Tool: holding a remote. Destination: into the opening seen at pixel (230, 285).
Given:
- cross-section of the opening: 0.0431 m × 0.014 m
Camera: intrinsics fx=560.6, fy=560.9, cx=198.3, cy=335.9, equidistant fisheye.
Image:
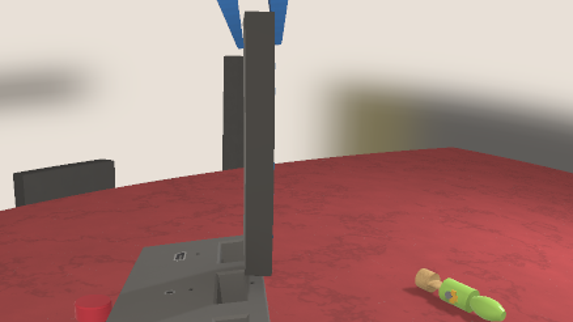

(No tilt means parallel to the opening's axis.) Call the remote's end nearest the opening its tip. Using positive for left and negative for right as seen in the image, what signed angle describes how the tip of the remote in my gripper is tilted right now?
7°
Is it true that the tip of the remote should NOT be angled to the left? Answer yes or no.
yes
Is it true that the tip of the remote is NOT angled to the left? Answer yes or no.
no
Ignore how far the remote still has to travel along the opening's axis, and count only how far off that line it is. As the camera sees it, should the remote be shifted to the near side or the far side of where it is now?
the near side
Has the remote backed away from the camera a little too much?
Yes
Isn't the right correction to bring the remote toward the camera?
Yes
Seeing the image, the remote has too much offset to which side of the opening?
The right
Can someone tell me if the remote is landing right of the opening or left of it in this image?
It's landing right of it.
